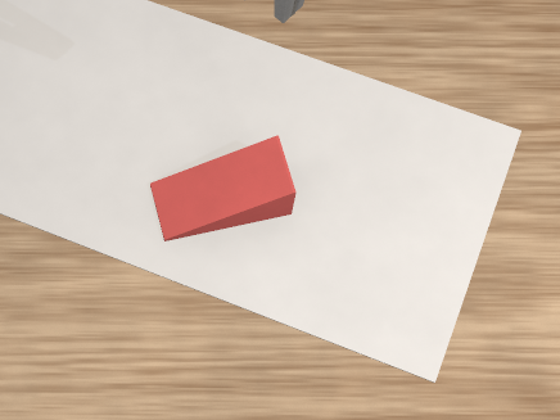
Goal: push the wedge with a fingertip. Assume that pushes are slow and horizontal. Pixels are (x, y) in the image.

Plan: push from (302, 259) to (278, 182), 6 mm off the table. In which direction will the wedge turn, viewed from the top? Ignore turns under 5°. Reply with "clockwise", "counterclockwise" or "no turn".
counterclockwise
